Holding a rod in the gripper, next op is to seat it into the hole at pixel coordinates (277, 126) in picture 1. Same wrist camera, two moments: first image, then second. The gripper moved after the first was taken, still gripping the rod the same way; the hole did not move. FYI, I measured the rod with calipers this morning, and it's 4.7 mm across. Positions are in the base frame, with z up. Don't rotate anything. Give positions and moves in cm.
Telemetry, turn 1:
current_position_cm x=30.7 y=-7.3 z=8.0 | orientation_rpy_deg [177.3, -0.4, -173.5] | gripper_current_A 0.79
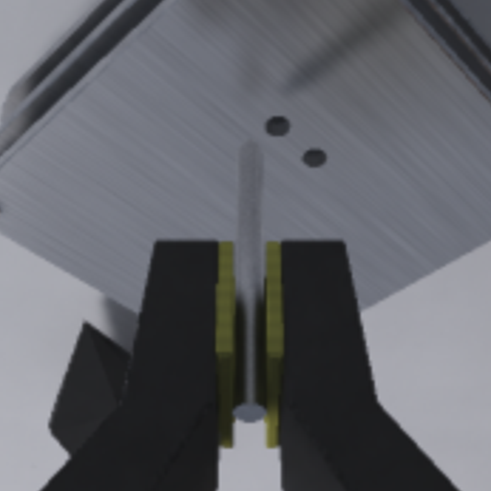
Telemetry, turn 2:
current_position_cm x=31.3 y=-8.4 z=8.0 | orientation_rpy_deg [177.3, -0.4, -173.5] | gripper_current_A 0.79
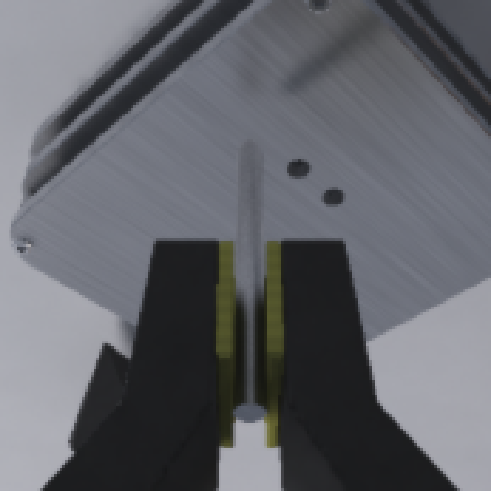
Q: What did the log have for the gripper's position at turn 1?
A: x=30.7 y=-7.3 z=8.0
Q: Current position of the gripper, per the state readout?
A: x=31.3 y=-8.4 z=8.0
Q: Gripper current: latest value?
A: 0.79 A
